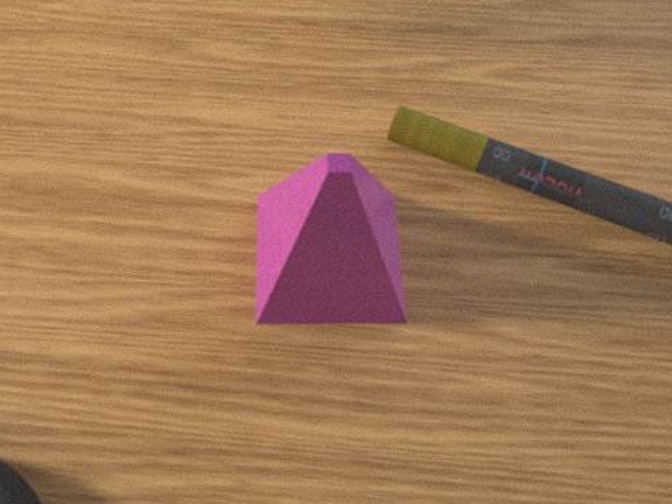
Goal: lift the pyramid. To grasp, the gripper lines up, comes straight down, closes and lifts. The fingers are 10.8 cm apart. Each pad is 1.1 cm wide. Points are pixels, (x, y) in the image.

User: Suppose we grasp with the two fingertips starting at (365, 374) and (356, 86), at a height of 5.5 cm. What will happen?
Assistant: It's held firmly, and lifts cleanly.
